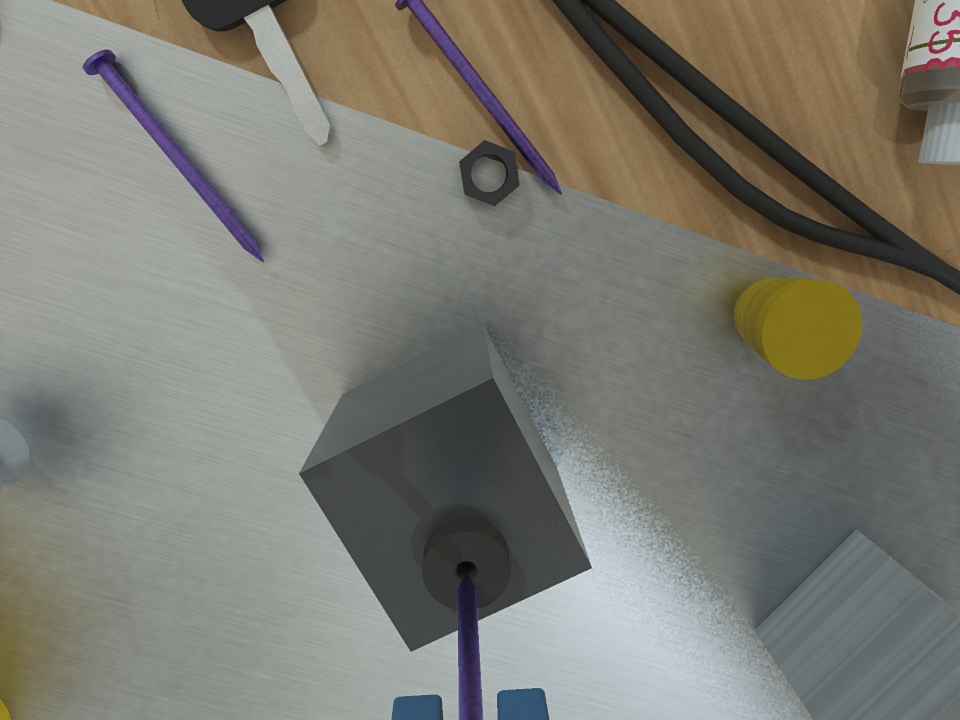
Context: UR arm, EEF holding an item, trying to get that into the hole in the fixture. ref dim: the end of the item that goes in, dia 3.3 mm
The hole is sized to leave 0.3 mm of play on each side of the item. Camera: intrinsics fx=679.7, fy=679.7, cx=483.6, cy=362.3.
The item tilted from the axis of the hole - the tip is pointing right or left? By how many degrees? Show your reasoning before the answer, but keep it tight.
Tip at (466, 575)
30 mm back along its center line: (470, 692)
If it were straight, that would be at (469, 692)
The difference has a component of 1.1 px right
At about 7.06 px/mm, that's 1.1 / 7.06 = 0.2 mm
Its rear end leans asin(0.2 / 30) = 0° that way
So: 0 deg
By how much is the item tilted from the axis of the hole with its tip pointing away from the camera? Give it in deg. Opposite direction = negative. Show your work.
Tip at (466, 575)
30 mm back along its center line: (470, 692)
If it were straight, that would be at (469, 692)
The difference has a component of 0.0 px toward the camera
At about 5.95 px/mm, that's 0.0 / 5.95 = 0.0 mm
Its rear end leans asin(0.0 / 30) = 0° that way
So: 0
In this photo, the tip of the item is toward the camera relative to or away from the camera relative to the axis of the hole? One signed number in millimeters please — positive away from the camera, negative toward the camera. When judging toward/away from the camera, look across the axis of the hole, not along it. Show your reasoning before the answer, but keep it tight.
Tip at (466, 575), hole at (466, 571)
Gap along the axis ≈ 1.3 mm
Pushed straight in, it lands at (466, 571)
Its miss has a component of 0.5 px toward the camera
Scale that way ≈ 4.77 px/mm
Offset = 0.5 / 4.77 = 0.1 mm
So: -0.1
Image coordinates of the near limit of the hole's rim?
(466, 562)
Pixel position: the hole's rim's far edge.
(466, 581)
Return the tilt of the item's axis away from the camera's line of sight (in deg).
32 deg
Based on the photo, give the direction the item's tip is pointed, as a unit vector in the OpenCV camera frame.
[-0.04, -0.25, 0.97]
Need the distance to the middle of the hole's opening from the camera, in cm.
13.3 cm
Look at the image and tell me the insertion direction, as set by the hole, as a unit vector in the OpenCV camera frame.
[-0.04, -0.25, 0.97]
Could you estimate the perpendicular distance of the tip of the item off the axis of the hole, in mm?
0.1 mm
